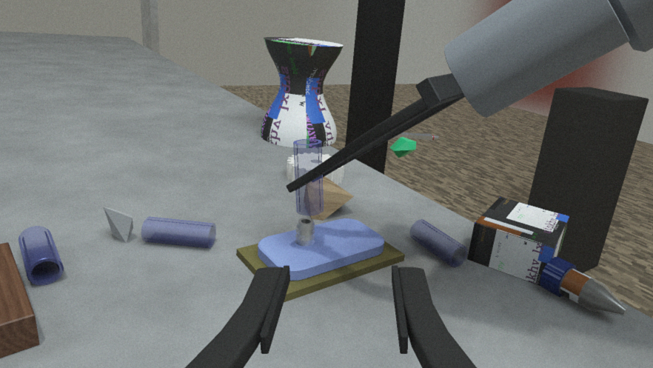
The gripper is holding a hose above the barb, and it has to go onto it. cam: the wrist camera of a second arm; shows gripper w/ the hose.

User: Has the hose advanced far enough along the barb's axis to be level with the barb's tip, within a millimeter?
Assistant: No
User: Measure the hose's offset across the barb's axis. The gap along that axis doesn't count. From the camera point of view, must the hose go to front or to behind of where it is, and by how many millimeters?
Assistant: To behind, 10 mm
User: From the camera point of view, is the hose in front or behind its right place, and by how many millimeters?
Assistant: In front, 10 mm
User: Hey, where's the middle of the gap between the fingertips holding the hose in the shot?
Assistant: [302, 182]
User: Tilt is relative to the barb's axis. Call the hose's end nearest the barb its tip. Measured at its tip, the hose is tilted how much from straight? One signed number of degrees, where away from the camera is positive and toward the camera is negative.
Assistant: -3°
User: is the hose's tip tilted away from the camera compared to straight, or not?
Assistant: no
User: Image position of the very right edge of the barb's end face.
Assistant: [313, 221]
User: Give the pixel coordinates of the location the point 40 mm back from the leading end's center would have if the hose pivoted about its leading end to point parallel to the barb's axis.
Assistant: [314, 148]
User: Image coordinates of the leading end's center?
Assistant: [310, 210]
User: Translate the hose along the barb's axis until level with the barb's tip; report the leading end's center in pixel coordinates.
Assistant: [308, 228]
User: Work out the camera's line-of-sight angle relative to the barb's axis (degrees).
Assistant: 64 deg
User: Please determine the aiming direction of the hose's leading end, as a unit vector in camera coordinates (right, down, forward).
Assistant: [0.00, 0.96, 0.28]
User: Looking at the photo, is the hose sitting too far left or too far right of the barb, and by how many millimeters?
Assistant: Too far right, 2 mm
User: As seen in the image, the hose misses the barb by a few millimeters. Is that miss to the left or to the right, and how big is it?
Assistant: To the right, 2 mm
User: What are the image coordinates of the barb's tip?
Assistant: [306, 221]
